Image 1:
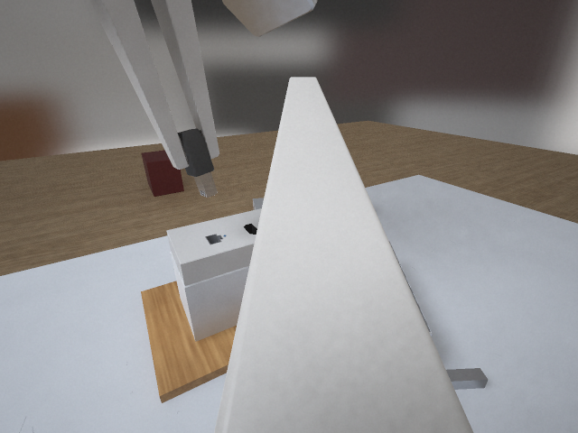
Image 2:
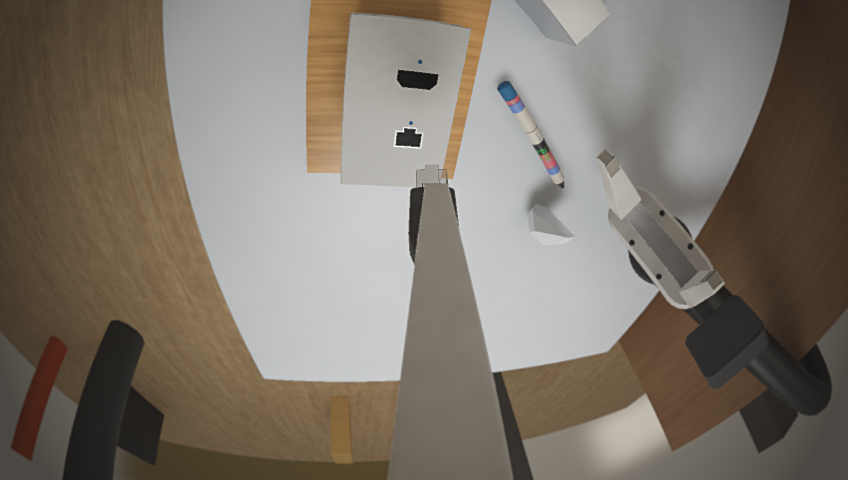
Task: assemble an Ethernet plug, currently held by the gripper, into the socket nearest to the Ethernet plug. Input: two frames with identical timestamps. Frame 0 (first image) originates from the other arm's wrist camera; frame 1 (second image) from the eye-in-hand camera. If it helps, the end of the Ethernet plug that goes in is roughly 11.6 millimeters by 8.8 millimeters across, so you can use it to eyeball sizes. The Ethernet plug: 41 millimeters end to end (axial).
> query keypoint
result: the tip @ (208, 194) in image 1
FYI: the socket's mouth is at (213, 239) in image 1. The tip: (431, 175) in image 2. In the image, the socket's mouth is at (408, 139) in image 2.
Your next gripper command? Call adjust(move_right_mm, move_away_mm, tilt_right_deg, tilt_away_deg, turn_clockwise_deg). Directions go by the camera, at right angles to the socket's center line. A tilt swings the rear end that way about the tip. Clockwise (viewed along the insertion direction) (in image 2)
adjust(-4.6, -2.3, 10, -5, 10)
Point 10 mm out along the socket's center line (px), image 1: (211, 226)
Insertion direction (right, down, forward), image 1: [0.01, 0.90, 0.43]
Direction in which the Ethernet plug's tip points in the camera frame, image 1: [0.21, 0.89, 0.40]
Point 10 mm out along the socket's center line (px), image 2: (410, 147)
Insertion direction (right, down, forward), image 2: [-0.15, -0.64, 0.76]
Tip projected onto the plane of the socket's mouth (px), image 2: (419, 140)
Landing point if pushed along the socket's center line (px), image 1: (215, 242)
